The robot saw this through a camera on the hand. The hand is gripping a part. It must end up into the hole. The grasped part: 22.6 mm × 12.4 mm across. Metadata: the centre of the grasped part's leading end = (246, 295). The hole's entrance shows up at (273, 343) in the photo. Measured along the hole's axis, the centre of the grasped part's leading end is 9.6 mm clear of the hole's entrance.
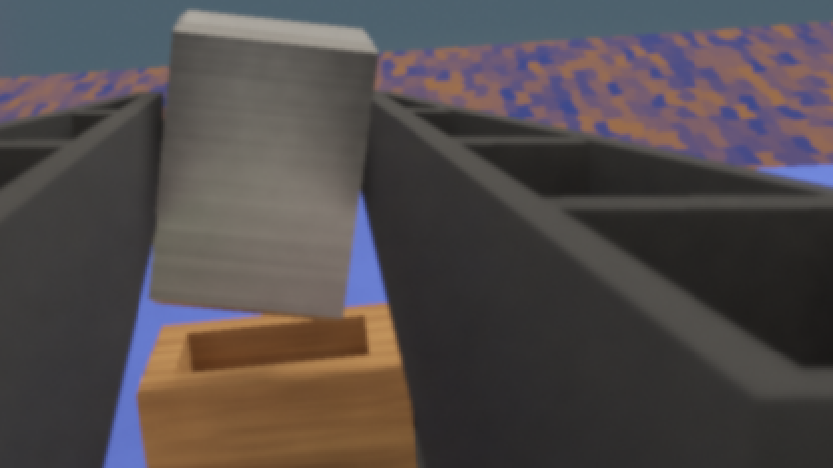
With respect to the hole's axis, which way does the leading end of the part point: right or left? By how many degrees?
13° left
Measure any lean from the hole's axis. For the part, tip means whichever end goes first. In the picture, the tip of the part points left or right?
left
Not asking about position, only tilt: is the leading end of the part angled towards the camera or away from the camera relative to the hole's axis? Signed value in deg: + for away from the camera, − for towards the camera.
3
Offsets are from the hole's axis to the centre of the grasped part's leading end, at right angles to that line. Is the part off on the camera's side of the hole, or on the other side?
the camera's side
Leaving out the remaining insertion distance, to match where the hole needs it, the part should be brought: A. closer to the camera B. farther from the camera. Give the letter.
B
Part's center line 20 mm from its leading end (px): (263, 136)
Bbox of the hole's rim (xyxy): [174, 314, 369, 375]
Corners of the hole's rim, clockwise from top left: (187, 332), (364, 314), (369, 355), (174, 375)
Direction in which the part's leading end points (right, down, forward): [-0.11, 0.97, 0.23]
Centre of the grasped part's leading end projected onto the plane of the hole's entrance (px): (256, 369)
